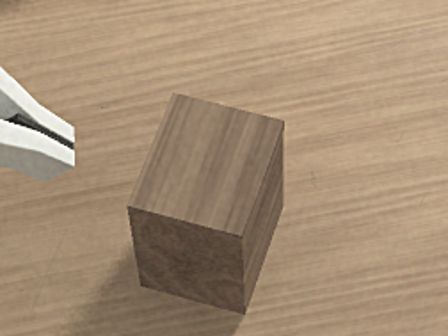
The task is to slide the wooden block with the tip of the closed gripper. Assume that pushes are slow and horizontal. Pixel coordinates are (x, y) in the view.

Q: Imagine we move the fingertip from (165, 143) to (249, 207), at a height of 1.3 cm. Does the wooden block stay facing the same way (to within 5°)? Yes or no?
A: No
